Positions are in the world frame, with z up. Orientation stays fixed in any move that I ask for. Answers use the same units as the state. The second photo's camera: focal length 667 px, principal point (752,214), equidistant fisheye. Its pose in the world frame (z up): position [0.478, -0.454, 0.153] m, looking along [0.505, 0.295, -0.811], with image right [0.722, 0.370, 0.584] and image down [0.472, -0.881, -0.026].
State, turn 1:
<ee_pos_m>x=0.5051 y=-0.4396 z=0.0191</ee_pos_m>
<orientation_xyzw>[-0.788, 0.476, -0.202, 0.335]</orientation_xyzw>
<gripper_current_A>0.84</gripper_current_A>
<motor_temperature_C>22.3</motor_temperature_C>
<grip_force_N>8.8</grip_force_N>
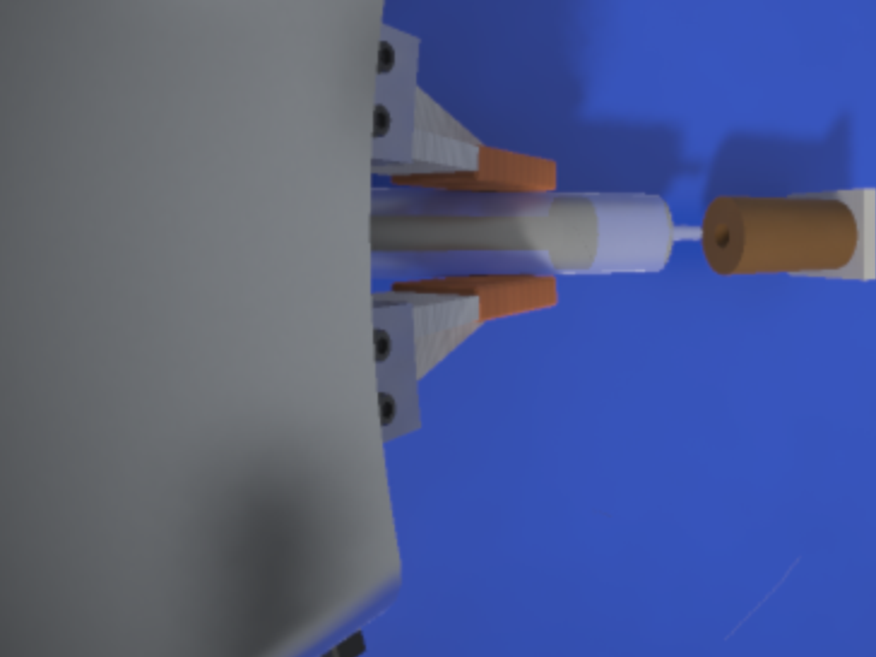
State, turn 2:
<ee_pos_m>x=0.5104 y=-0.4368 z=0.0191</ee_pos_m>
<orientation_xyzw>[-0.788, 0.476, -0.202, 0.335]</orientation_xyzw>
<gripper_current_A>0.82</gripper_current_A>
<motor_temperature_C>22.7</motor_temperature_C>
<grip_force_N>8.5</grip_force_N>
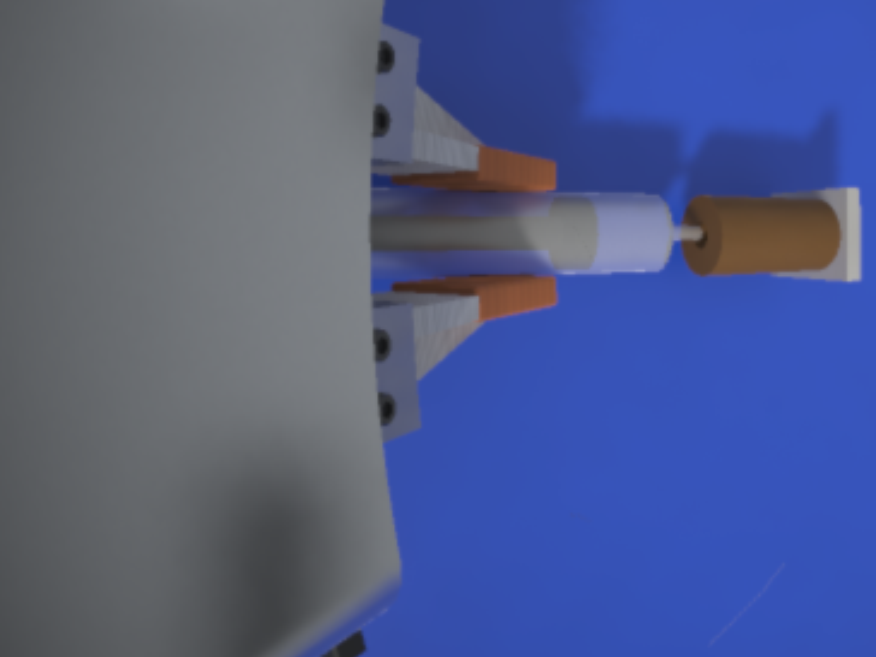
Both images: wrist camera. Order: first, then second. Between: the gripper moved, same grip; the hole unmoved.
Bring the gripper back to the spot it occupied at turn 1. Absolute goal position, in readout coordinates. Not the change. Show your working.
Now at x=0.5104 y=-0.4368 z=0.0191
Move by x=-0.0053 y=-0.0028 z=0.0000
x: 0.5104 - 0.0053 = 0.5051
y: -0.4368 - 0.0028 = -0.4396
z: 0.0191 + 0.0000 = 0.0191
Answer: x=0.5051 y=-0.4396 z=0.0191
